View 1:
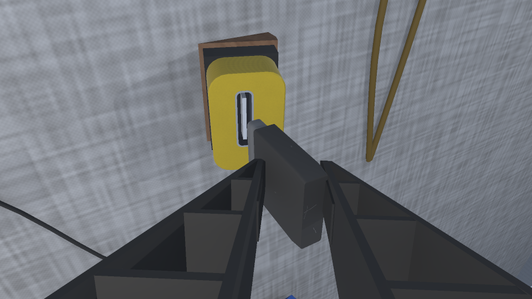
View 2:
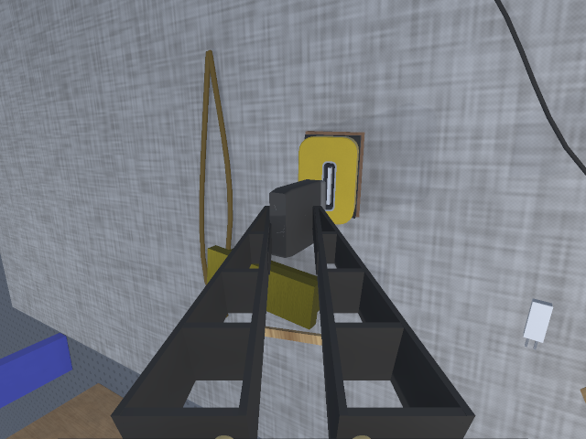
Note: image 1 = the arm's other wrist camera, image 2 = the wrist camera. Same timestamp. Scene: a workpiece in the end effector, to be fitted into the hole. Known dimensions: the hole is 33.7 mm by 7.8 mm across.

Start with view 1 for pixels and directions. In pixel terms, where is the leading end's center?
[255, 150]
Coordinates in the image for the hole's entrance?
[244, 120]
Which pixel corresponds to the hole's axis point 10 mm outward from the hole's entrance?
[247, 129]
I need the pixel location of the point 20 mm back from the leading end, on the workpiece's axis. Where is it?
[277, 174]
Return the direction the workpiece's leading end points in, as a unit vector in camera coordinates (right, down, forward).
[-0.48, -0.49, 0.72]
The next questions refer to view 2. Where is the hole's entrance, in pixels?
[328, 186]
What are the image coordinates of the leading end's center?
[320, 206]
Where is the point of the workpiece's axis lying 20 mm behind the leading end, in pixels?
[304, 213]
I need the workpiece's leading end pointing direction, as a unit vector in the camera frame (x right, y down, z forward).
[0.53, -0.24, 0.82]
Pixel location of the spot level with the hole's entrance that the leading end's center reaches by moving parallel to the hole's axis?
[328, 195]
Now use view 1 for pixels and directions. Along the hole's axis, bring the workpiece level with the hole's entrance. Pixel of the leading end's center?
[244, 110]
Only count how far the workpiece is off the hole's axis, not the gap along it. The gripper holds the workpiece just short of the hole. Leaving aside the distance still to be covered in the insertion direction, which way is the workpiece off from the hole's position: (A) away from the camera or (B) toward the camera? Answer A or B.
B
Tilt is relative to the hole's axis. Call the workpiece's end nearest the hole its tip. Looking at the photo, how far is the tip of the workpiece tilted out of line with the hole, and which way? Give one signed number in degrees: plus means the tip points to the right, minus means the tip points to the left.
-18.7°
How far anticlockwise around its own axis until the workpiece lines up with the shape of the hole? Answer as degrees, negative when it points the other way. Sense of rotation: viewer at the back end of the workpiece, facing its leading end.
-1.0
